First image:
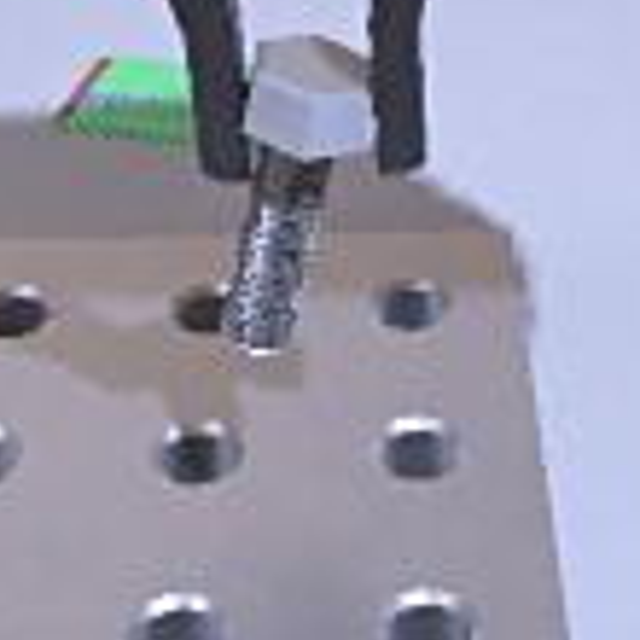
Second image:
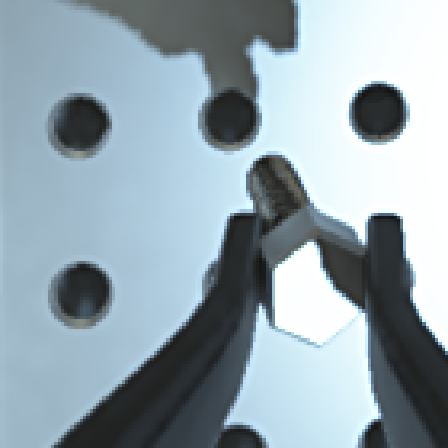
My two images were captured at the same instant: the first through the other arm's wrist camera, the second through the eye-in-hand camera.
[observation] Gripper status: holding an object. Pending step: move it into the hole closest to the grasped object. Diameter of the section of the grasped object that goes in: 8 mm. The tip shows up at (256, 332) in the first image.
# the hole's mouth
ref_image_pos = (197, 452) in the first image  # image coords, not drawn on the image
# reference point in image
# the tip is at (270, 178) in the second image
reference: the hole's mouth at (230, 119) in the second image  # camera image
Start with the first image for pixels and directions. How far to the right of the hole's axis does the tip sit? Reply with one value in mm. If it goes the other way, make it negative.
+7.5
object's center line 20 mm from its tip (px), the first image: (289, 183)
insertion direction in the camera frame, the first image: [0.02, 0.89, 0.46]
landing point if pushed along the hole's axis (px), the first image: (263, 466)
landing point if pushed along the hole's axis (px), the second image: (275, 133)
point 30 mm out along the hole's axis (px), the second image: (211, 192)
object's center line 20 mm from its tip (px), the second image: (295, 236)
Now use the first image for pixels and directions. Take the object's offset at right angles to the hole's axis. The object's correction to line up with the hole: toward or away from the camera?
Away
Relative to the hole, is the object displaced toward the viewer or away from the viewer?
Toward the viewer
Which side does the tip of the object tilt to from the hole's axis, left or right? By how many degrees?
left, 13 deg
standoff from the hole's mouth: 19.1 mm
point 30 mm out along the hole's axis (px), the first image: (181, 238)
